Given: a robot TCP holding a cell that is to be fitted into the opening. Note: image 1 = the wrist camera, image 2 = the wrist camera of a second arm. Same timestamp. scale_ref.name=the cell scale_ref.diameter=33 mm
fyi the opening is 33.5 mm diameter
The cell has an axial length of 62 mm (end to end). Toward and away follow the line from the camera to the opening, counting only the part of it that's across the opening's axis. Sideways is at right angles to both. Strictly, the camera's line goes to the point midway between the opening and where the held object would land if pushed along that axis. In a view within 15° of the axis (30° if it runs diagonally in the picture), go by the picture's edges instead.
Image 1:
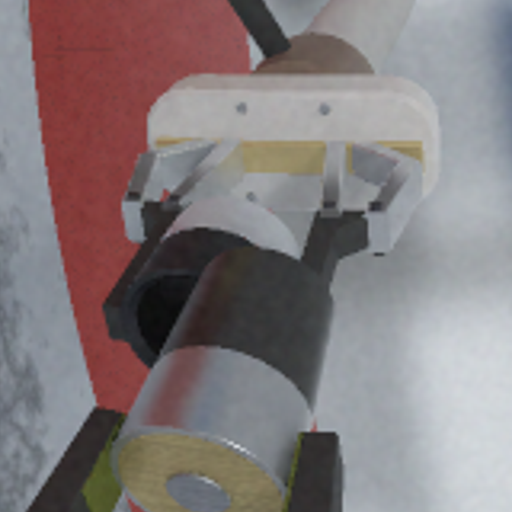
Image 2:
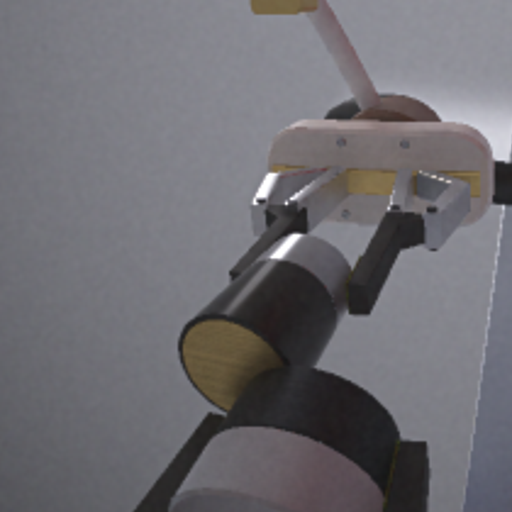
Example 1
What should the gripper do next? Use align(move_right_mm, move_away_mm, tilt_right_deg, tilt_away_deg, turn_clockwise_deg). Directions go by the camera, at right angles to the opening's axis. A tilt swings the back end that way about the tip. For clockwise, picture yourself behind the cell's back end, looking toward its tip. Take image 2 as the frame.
align(24.5, 1.9, -2, -1, 0)
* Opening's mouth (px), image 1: (196, 336)
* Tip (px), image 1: (266, 302)
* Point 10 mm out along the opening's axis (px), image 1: (185, 358)
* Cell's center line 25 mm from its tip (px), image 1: (242, 368)
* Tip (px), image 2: (234, 371)
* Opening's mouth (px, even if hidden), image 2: (318, 429)
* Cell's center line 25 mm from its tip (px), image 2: (270, 327)
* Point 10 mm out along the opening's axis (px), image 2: (327, 406)
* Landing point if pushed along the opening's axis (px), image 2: (231, 376)
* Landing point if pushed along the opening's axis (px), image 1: (268, 297)

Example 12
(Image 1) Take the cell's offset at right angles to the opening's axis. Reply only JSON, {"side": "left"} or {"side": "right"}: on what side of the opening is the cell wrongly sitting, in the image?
{"side": "right"}
